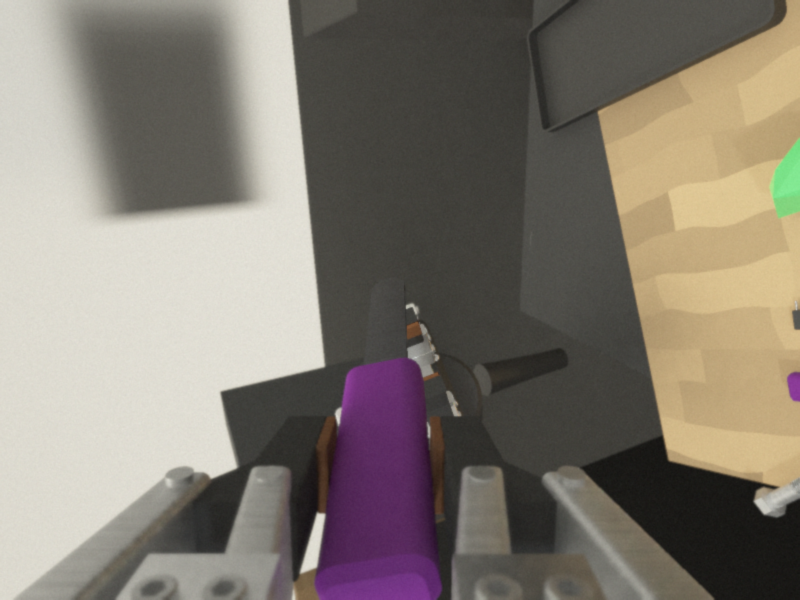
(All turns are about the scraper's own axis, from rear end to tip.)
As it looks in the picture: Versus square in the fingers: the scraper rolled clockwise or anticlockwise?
Anticlockwise
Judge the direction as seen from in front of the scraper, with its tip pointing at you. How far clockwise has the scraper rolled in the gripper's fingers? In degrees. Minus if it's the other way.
12
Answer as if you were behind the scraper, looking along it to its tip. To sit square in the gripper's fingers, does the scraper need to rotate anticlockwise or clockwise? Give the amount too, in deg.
Clockwise, 12 degrees
